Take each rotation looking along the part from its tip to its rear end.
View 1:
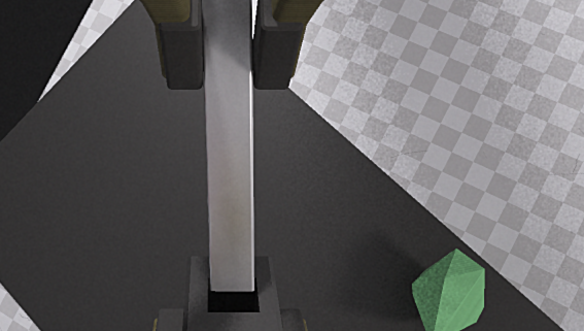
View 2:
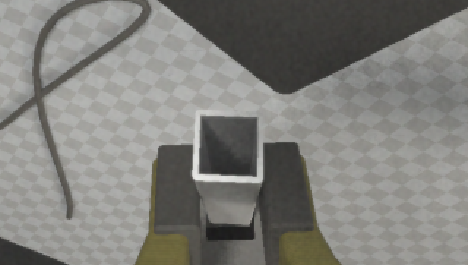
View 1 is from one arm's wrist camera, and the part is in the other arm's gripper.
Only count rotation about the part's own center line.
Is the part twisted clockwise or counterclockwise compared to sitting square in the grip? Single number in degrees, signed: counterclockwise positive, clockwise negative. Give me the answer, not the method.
+4
